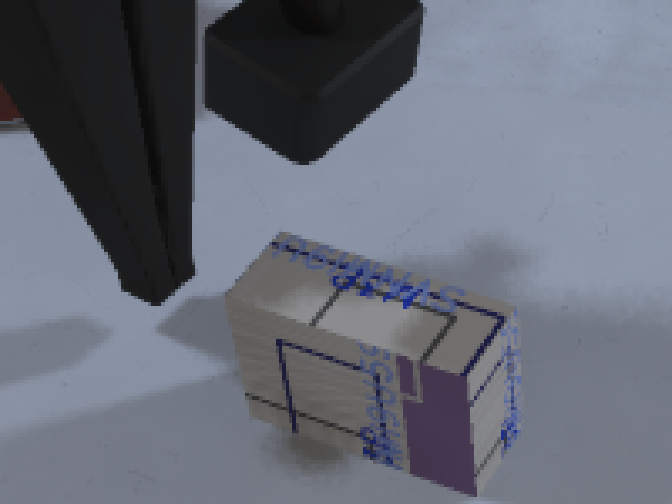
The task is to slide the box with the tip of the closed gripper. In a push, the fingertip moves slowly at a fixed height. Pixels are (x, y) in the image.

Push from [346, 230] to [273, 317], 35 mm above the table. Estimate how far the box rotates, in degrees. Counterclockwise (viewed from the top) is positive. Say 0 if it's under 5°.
36
